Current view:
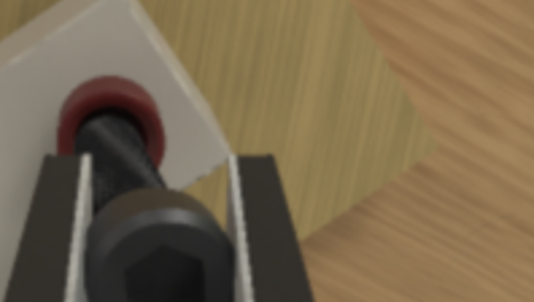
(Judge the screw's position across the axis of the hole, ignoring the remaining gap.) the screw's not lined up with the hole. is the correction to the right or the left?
to the right
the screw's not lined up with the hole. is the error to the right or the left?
to the left
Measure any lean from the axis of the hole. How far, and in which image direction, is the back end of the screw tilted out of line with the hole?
5° to the right
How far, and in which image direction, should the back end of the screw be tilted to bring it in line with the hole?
5° to the left
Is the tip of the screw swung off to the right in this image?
No.
